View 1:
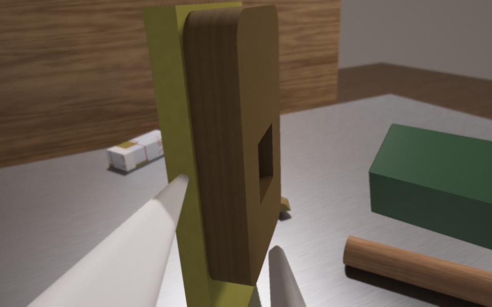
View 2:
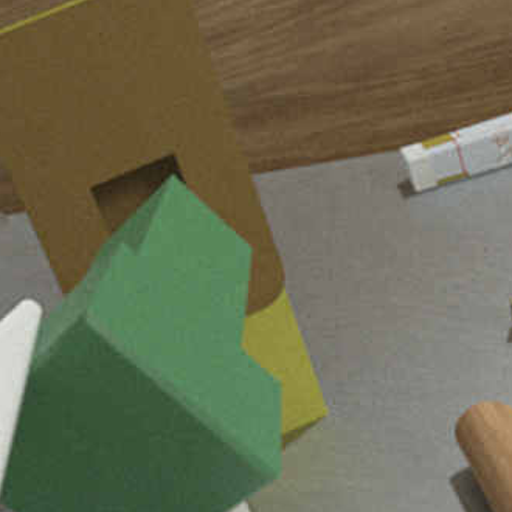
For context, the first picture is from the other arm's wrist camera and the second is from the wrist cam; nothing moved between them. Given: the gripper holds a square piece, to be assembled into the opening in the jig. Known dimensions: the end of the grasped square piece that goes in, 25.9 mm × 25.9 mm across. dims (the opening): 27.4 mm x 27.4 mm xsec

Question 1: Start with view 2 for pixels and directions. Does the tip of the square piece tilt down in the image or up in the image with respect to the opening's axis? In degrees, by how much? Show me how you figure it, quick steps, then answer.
Tip at (176, 246)
50 mm back along its center line: (139, 355)
If it were straight, that would be at (228, 312)
The difference has a component of 43.9 px down in the image
At about 5.2 px/mm, that's 43.9 / 5.2 = 8.4 mm
Its rear end leans asin(8.4 / 50) = 10° that way, so its tip points up in the image
So: up, 10°
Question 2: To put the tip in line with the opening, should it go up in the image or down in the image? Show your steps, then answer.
Tip at (176, 246), opening at (148, 211)
Gap along the axis ≈ 46.8 mm
Pushed straight in, it lands at (147, 209)
Its miss has a component of 2.1 px up in the image
Scale that way ≈ 3.23 px/mm
Offset = 2.1 / 3.23 = 0.7 mm
So: down
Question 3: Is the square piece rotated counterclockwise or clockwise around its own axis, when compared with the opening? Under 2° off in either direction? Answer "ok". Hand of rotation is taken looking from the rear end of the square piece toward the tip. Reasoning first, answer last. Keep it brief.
Across its tip, its midline runs from (138, 212) to (213, 279)
Matched to the opening, that would run from (158, 200) to (193, 289)
So it's rolled about 27° counterclockwise
So: counterclockwise
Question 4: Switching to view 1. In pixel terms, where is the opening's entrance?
(266, 162)
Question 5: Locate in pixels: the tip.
(380, 168)
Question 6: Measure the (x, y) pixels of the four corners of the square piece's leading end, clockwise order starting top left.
(391, 124), (390, 165), (370, 209), (368, 171)
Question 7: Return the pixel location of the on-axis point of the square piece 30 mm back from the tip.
(466, 189)
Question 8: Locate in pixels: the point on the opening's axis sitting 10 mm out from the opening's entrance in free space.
(289, 163)
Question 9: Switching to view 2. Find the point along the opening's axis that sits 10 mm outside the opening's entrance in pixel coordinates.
(153, 218)
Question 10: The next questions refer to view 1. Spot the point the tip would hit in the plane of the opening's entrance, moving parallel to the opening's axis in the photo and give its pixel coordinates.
(266, 160)
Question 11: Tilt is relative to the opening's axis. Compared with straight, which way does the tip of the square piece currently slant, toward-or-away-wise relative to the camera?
Away from the camera
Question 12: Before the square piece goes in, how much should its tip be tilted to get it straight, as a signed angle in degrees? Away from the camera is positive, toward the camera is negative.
-18°
